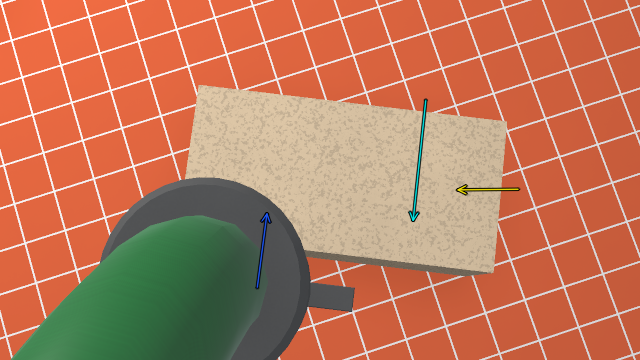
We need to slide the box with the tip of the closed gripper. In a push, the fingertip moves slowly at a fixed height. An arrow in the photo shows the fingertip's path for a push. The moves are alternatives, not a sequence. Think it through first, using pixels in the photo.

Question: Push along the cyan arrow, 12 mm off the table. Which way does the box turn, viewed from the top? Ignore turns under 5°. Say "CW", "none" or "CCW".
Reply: Center of mass: [341, 187]
Path: [425, 100] to [413, 220]
Looking along the push, its line passes 50 mm left of the center of mass.
Pushing on the left turns it clockwise.
Answer: CW

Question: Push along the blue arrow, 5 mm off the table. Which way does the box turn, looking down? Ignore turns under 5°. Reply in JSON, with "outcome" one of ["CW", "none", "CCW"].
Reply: Center of mass: [341, 187]
Path: [257, 287] to [266, 213]
Looking along the push, its line passes 47 mm left of the center of mass.
Pushing on the left turns it clockwise.
Answer: {"outcome": "CW"}
